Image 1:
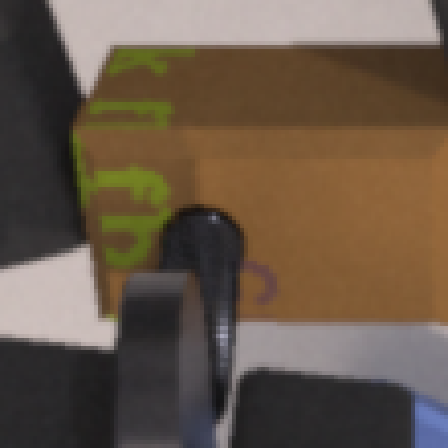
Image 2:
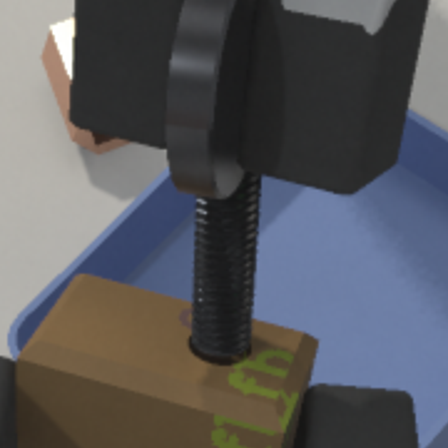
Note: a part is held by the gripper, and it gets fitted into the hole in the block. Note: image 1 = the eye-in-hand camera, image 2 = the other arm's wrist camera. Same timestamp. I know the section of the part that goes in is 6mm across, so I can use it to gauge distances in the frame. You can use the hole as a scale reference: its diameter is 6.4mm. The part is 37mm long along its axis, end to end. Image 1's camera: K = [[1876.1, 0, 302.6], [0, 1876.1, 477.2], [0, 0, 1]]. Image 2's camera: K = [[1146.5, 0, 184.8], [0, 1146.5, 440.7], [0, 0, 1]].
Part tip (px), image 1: (202, 249)
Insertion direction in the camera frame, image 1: [0.11, -0.59, 0.80]
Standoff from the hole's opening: 0.0004 m
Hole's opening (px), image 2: (219, 345)
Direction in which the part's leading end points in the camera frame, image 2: [-0.02, 0.77, 0.64]

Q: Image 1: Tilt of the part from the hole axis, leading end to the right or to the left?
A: Left
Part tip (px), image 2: (221, 341)
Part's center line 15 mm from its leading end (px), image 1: (187, 364)

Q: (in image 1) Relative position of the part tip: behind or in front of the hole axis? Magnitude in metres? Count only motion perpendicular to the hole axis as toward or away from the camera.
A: Behind, 0.0002 m
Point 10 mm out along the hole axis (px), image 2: (233, 259)
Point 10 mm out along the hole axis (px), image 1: (180, 316)
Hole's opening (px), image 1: (203, 244)
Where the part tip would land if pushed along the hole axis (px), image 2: (220, 344)
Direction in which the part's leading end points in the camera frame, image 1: [0.02, -0.60, 0.80]
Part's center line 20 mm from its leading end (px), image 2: (230, 151)
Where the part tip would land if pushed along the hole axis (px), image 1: (202, 246)
